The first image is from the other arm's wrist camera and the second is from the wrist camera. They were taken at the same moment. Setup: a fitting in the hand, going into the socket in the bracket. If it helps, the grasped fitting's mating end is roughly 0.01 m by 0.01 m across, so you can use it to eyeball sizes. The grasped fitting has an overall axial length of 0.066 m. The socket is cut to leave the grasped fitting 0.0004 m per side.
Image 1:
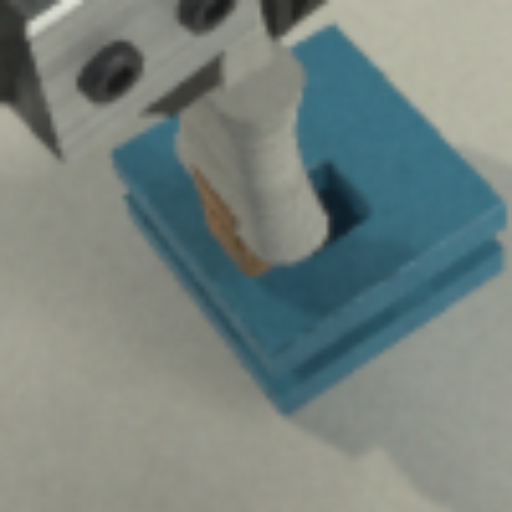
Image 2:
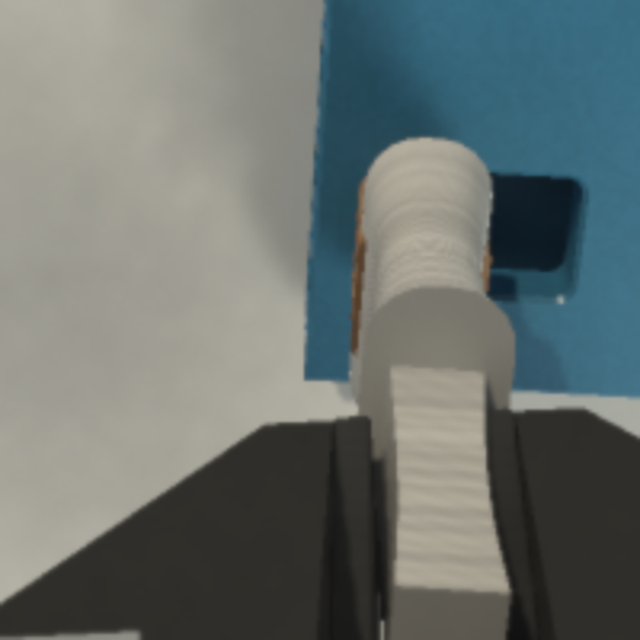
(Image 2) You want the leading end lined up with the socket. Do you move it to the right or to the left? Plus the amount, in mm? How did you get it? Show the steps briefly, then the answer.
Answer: Leading end at (416, 235), socket at (513, 237)
Gap along the axis ≈ 1.1 mm
Pushed straight in, it lands at (415, 230)
Its miss has a component of 95.5 px to the left
Scale that way ≈ 12.12 px/mm
Offset = 95.5 / 12.12 = 7.9 mm
Final answer: right, 7.9 mm
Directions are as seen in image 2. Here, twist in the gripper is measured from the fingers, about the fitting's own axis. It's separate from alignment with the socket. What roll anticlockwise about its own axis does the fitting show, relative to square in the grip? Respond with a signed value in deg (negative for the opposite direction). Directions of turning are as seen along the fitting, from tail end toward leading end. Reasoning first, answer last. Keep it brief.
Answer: Across its leading end, its midline runs from (358, 231) to (473, 239)
Square in the fingers, that would run from (358, 238) to (473, 232)
So it's rolled about 8° clockwise
Final answer: -8
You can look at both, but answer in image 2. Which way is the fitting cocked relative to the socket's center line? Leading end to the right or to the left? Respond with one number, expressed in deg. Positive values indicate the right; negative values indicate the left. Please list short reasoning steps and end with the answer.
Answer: Leading end at (416, 235)
50 mm back along its center line: (433, 543)
If it were straight, that would be at (450, 543)
The difference has a component of 16.9 px to the left
At about 16.62 px/mm, that's 16.9 / 16.62 = 1.0 mm
Its tail end leans asin(1.0 / 50) = 1° that way, so its leading end points to the right
Final answer: 1
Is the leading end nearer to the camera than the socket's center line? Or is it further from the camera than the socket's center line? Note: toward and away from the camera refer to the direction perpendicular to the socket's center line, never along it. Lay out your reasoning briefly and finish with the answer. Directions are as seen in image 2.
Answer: Image 2: leading end at (416, 235), socket at (513, 237)
Image 1: leading end at (261, 233), socket at (316, 206)
Let g be the gap along the axis, d the offset away from image 2's camera, and s the offset to the right in image 2
s ≈ -7.9 mm
In image 2 it looks -2.0 mm out along the axis: 0.38 g + 0.92 d + 0.06 s = -2.0
In image 1 it looks -2.5 mm out along the axis: 0.55 g - 0.61 d + 0.56 s = -2.5
Solving: g = 1.1 mm, d = -2.1 mm
Final answer: nearer
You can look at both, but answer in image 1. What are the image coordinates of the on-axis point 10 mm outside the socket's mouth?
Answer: (310, 160)
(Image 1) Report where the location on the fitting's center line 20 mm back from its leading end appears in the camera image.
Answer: (240, 141)
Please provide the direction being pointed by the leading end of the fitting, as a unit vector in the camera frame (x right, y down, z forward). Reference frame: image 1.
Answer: [0.04, 0.57, 0.82]
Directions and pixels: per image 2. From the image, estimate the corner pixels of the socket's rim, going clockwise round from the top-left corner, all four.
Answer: (455, 173), (585, 180), (570, 300), (444, 293)
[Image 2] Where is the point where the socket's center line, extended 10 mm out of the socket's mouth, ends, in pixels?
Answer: (524, 285)
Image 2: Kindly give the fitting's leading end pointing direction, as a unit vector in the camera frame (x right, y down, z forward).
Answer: [-0.01, -0.45, 0.89]
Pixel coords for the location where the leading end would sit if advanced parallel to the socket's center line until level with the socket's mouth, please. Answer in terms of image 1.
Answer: (262, 238)
